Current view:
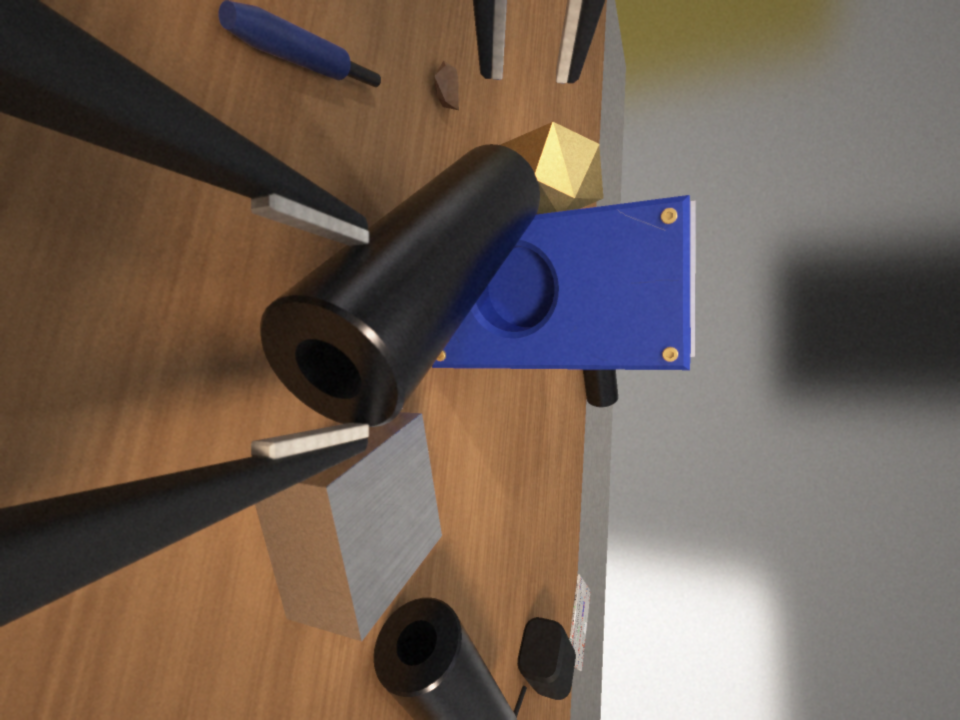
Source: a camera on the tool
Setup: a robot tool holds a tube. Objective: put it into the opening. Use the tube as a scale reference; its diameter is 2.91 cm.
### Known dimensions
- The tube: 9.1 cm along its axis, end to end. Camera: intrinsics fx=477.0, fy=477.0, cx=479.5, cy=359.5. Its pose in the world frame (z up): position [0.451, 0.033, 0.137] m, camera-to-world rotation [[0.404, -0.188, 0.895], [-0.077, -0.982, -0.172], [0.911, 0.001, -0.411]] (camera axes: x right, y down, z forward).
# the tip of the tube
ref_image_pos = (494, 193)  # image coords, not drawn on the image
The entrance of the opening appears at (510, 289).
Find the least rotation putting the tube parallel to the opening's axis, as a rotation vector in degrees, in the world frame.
[0, 1, -26]
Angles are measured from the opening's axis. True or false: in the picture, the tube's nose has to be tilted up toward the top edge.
False
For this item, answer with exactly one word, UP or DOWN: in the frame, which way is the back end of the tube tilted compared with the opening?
DOWN
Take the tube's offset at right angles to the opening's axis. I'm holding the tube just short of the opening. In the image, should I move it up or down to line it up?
down
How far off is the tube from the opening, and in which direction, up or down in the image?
30.0 mm up
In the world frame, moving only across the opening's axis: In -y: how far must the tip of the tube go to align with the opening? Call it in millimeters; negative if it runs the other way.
30.4
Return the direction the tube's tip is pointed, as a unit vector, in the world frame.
[0.90, 0.43, 0.02]
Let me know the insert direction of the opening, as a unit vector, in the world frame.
[1.00, 0.00, 0.00]
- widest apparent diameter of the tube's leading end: 96 px
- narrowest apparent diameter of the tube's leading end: 85 px
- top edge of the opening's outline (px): (514, 245)
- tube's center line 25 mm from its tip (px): (465, 224)
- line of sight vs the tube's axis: 27°
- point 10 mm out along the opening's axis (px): (499, 291)
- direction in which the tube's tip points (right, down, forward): [0.35, -0.60, 0.73]
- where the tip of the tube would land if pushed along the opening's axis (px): (505, 197)
